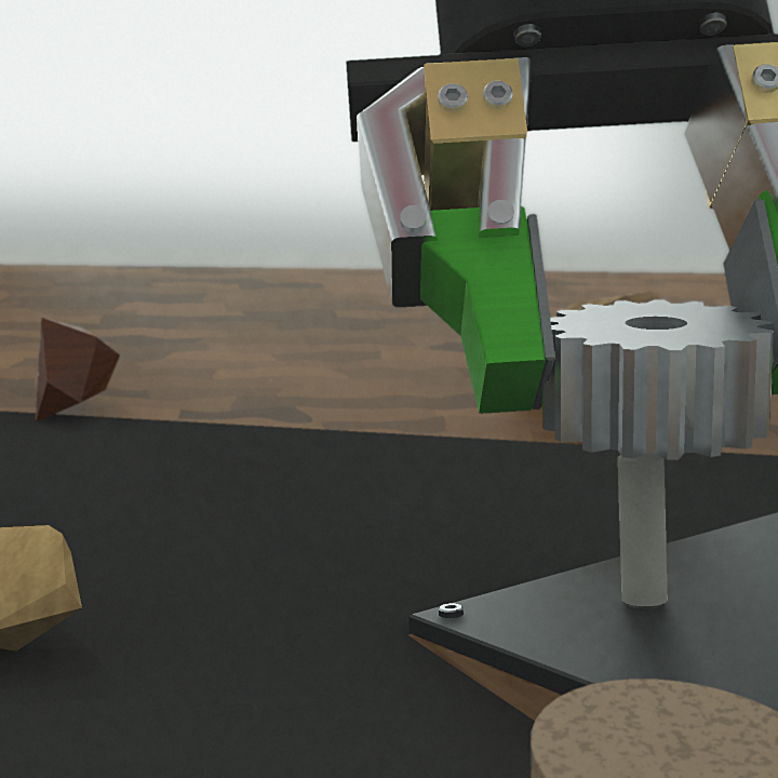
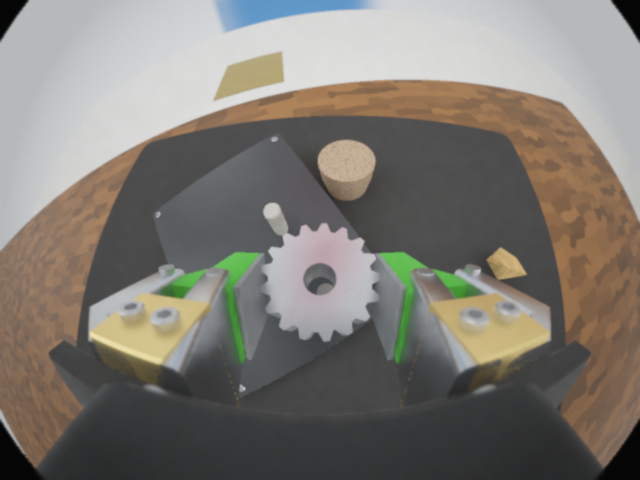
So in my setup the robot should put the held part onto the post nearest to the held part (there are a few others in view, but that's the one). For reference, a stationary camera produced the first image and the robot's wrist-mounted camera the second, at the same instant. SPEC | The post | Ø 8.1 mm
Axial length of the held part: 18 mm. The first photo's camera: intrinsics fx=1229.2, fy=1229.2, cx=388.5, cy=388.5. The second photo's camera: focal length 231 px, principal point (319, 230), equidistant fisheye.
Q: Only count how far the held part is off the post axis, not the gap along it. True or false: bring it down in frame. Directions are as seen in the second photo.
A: True
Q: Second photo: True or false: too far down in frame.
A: False
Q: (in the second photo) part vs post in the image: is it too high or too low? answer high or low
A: high
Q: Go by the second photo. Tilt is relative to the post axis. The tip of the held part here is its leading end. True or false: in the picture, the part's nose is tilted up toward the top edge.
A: False
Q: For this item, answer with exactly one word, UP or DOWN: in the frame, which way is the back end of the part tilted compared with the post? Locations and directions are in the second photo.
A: UP
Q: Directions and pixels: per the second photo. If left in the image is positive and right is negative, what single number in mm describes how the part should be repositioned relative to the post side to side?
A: -2.3 mm
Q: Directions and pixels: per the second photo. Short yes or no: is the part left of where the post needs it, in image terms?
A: Yes
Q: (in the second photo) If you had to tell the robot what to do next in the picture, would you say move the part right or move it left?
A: I'd say move it right.
